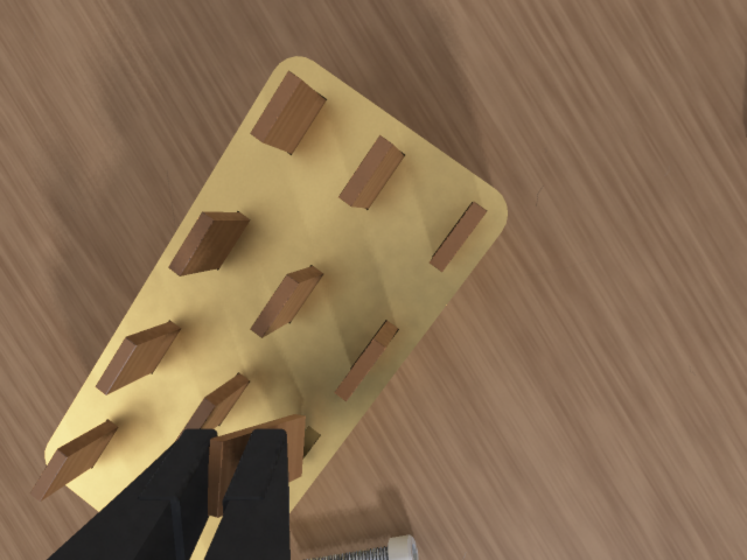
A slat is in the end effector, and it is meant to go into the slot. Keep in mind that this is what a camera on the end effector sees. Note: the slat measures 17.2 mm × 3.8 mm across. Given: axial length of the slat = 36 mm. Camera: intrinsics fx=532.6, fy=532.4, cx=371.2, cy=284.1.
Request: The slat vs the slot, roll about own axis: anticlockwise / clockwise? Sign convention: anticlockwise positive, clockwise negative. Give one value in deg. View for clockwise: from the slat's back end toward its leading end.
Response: 35
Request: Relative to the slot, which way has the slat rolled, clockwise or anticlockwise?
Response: Anticlockwise
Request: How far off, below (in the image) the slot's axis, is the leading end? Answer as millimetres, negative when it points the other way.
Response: -4.0
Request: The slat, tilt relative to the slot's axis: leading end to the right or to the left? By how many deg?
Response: Right, 15 deg
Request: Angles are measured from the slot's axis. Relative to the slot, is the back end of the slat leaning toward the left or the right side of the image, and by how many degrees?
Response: Toward the left side, 15 degrees
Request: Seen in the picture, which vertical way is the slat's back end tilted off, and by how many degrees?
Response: Up, 10°
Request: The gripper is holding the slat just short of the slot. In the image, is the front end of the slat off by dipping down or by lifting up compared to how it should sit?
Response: down
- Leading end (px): (298, 444)
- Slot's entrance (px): (298, 452)
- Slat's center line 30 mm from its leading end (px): (230, 471)
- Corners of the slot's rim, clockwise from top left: (308, 425), (321, 435), (288, 479), (276, 470)
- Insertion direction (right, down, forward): [0.17, -0.12, 0.98]
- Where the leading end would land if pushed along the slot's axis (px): (301, 440)
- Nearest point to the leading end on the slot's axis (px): (294, 457)
